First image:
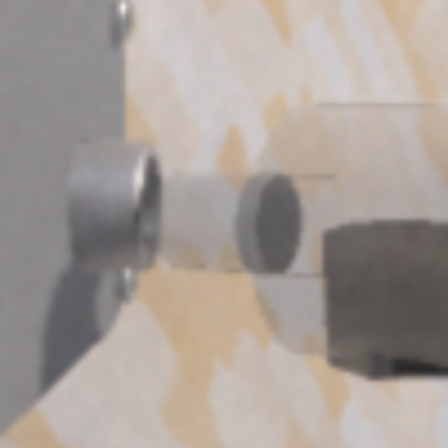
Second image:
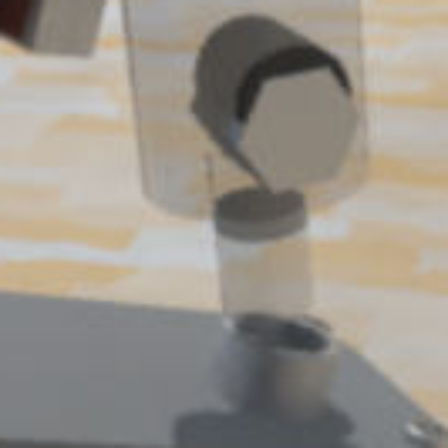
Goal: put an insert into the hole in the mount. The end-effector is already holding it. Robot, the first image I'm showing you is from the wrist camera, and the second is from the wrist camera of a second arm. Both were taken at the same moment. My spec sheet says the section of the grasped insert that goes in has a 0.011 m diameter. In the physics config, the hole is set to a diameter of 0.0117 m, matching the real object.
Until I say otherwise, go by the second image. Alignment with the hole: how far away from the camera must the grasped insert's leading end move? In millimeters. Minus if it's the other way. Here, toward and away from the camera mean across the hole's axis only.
+3.0
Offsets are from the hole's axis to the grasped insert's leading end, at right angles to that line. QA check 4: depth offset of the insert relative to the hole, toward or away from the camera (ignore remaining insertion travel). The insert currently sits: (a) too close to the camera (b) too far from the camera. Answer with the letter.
a
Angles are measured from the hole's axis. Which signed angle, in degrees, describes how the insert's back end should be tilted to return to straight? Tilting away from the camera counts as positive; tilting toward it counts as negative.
+11°
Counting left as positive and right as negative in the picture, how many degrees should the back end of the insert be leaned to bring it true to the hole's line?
-18°
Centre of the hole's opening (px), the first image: (152, 204)
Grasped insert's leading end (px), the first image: (176, 219)
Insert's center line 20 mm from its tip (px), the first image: (331, 226)
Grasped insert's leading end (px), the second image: (268, 306)
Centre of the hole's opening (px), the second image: (284, 332)
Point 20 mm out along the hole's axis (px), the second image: (328, 180)
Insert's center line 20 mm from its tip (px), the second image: (254, 153)
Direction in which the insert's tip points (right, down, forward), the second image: [0.03, 0.91, 0.41]
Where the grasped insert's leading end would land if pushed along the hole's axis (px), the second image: (260, 334)
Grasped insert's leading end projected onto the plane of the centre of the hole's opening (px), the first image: (145, 220)
